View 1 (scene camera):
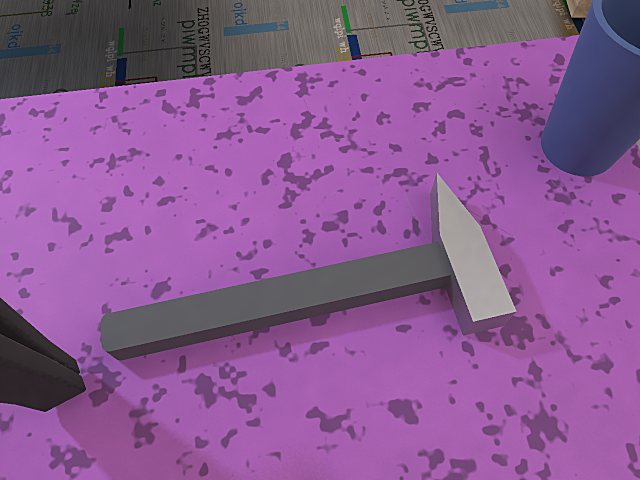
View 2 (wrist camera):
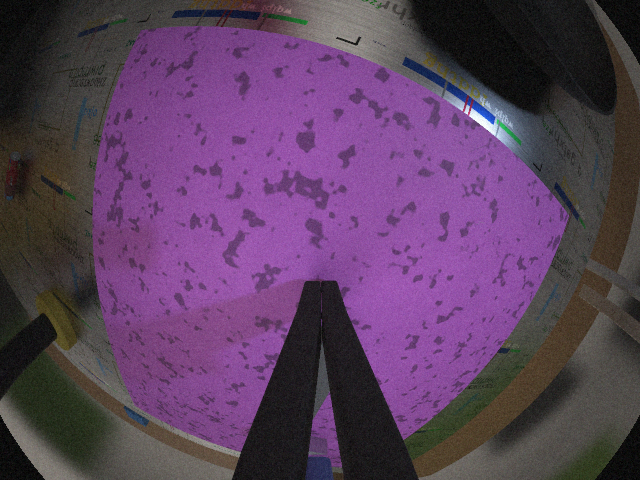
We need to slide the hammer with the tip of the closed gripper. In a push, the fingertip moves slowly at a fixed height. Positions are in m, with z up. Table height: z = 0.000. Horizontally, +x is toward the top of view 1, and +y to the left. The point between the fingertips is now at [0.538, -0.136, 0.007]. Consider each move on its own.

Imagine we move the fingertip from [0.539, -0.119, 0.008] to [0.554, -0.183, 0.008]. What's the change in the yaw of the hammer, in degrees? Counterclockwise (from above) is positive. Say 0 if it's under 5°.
0

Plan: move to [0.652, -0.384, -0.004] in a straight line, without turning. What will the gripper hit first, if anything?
The hammer

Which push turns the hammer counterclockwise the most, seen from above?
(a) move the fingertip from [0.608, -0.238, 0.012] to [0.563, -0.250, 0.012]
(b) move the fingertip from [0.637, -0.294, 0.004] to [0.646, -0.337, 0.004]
(a)

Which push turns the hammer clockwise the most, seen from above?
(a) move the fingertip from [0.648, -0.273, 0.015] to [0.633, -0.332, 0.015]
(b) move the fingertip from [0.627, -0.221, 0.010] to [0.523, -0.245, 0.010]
(a)

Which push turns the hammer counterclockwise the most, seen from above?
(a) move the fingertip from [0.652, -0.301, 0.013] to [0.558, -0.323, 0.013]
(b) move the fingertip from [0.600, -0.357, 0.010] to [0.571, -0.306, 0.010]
(a)
